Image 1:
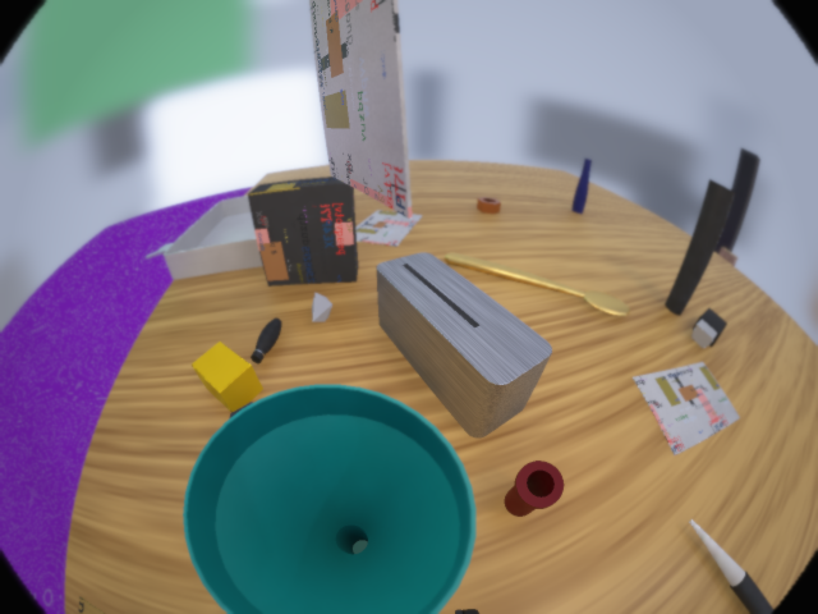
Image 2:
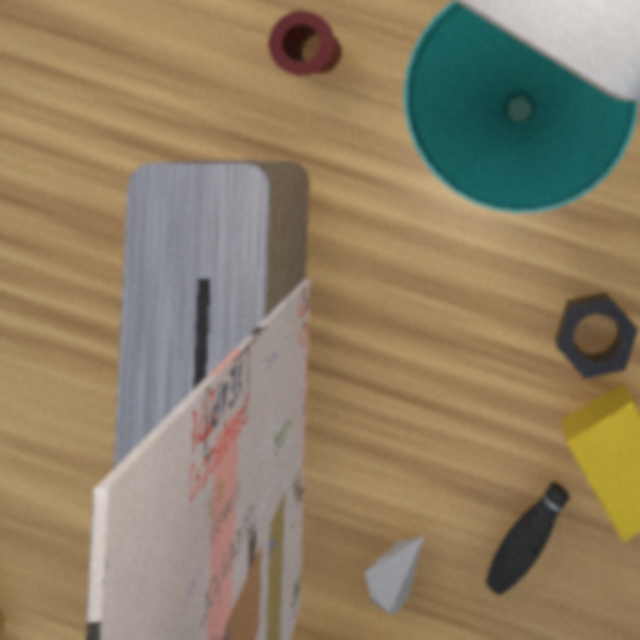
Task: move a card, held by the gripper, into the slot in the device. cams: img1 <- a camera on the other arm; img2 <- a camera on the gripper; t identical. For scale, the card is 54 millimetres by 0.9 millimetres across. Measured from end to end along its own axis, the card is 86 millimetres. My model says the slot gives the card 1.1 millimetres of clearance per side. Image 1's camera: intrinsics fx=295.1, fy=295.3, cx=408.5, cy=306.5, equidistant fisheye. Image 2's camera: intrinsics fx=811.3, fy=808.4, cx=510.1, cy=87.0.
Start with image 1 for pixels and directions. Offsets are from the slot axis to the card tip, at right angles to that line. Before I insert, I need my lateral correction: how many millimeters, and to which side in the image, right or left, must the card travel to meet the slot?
26.8 mm, right
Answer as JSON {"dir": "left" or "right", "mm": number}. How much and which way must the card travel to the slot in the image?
{"dir": "right", "mm": 26.8}
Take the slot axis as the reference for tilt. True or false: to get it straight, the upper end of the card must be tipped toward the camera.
False
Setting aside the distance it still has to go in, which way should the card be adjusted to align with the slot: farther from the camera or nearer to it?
Farther
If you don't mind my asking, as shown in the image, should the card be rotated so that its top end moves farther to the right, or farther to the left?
Its top end should move 5° farther to the right.
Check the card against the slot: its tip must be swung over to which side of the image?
Left
